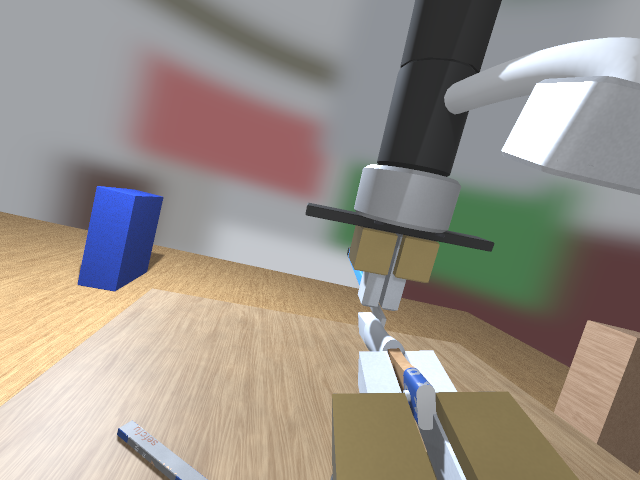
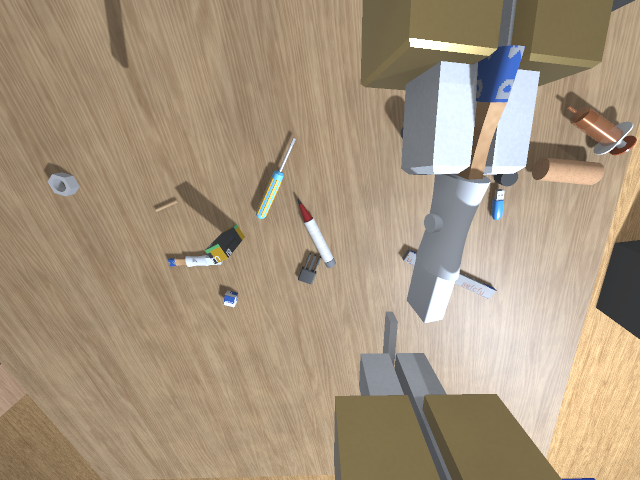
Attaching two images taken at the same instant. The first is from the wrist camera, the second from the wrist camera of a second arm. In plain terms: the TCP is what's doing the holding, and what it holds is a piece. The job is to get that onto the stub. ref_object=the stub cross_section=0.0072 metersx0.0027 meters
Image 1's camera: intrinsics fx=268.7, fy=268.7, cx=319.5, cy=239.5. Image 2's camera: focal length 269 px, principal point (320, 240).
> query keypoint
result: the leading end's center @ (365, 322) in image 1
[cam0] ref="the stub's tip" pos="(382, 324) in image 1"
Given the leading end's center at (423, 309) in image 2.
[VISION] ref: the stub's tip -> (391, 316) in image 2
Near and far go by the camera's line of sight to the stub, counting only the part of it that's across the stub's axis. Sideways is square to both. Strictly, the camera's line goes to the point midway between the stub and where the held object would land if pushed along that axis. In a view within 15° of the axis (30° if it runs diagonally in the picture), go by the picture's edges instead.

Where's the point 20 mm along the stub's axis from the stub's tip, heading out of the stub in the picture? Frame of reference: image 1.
(392, 345)
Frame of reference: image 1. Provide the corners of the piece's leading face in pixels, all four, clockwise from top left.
(357, 312), (371, 311), (372, 332), (358, 333)
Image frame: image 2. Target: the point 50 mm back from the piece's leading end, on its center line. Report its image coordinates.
(461, 174)
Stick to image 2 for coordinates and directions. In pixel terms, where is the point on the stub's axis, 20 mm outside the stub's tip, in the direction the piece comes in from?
(395, 265)
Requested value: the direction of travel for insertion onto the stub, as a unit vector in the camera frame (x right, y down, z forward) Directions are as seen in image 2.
[0.00, 0.96, 0.27]
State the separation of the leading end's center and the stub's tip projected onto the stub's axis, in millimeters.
3 mm
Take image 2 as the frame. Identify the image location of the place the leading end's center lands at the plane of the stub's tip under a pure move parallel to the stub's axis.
(422, 317)
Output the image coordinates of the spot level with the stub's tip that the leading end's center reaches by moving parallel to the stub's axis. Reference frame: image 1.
(364, 319)
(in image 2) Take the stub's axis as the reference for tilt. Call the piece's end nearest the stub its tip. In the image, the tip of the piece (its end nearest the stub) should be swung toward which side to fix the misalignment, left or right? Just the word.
right
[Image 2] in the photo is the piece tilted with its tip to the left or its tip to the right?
left
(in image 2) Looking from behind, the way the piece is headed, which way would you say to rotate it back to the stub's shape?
Clockwise.
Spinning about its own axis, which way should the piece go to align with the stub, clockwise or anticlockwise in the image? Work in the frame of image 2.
It should go clockwise.
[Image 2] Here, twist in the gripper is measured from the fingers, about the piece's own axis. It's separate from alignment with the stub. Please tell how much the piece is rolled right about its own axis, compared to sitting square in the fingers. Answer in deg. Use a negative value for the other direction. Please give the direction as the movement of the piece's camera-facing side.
+2
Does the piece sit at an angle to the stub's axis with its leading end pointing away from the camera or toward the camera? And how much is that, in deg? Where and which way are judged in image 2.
away, 13 deg
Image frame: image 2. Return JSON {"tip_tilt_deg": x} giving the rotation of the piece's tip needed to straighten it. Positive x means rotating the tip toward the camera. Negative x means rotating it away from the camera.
{"tip_tilt_deg": 13}
